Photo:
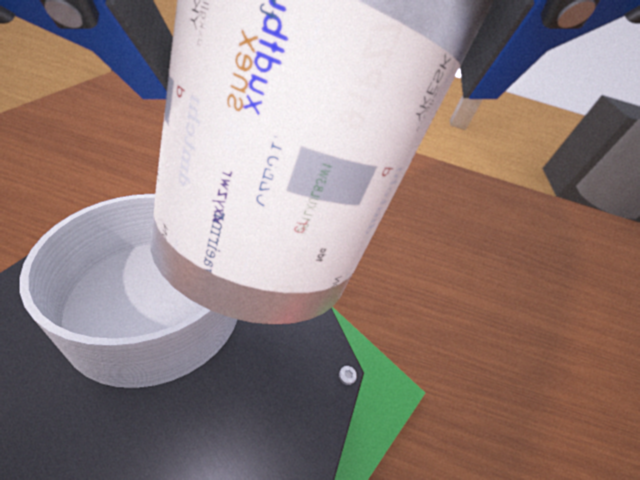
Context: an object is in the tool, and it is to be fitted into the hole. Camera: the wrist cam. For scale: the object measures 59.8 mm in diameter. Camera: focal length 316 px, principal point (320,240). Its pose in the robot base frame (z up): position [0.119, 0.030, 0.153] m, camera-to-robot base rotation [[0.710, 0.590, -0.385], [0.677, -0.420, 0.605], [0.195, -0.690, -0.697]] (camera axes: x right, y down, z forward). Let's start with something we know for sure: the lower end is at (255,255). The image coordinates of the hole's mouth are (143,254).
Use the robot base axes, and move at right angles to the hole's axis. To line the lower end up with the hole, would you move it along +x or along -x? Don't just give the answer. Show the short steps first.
Move right ≈ -34.6 mm, along [0.45, 0.89, 0.00]
Move to the far side ≈ 19.7 mm, along [-0.89, 0.45, 0.00]
x: -34.6 × 0.45 + 19.7 × -0.89 = -33.1 mm
So: -x
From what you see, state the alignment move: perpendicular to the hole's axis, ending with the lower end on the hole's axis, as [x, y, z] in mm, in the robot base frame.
[-33.2, -21.9, 0.0]
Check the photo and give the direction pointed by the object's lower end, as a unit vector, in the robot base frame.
[0.05, -0.29, -0.96]
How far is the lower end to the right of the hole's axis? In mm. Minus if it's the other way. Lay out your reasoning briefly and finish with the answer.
Lower end at (255,255), hole at (143,254)
Gap along the axis ≈ 15.1 mm
Pushed straight in, it lands at (253,283)
Its miss has a component of 105.5 px right
Scale that way ≈ 3.05 px/mm
Offset = 105.5 / 3.05 = 34.6 mm
So: 34.6
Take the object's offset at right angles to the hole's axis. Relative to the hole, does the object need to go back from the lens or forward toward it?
Back from the lens, 19.7 mm.
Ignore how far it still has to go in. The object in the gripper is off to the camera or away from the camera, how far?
To the camera, 19.7 mm.
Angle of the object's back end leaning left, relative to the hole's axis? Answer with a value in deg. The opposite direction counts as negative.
-14
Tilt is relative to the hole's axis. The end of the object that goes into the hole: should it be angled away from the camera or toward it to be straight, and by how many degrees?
Away from the camera, 10°
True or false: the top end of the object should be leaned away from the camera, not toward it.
False
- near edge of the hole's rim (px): (141,335)
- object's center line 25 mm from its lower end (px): (277,186)
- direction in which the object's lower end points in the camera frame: [-0.35, 0.81, 0.47]
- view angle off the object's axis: 55 degrees
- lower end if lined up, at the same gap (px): (134,223)
